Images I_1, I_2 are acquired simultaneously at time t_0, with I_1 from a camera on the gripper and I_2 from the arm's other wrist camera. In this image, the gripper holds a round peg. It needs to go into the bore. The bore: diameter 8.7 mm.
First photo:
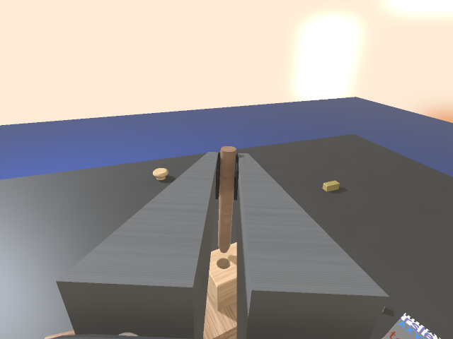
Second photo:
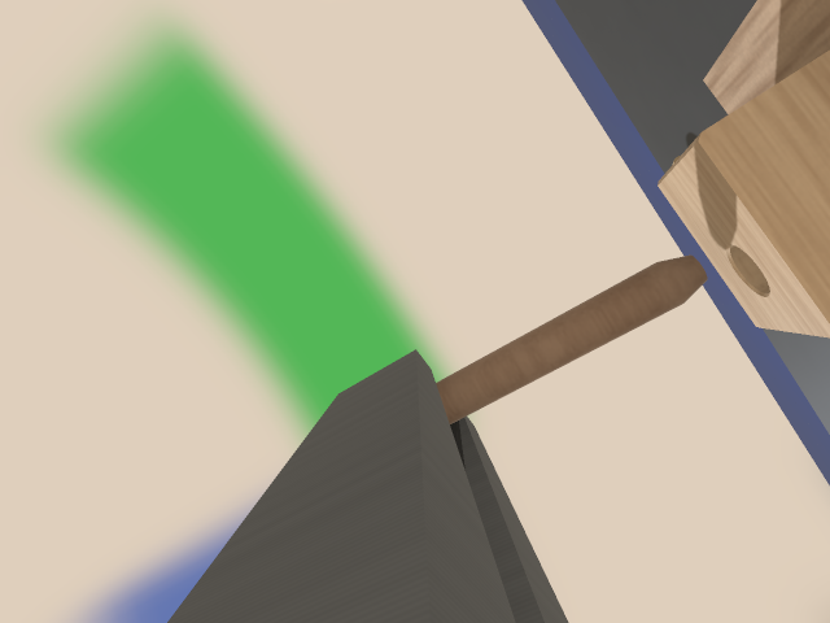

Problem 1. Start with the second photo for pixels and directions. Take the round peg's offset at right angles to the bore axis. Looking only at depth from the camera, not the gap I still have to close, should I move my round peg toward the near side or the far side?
Toward the near side.
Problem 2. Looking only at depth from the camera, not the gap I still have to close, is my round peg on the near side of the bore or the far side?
It's on the far side.
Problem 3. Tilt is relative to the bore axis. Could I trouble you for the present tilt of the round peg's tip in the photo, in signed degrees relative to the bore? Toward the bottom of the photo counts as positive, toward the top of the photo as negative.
+2°
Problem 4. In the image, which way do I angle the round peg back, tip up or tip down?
Tip up
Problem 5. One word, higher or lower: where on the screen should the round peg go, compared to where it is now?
lower
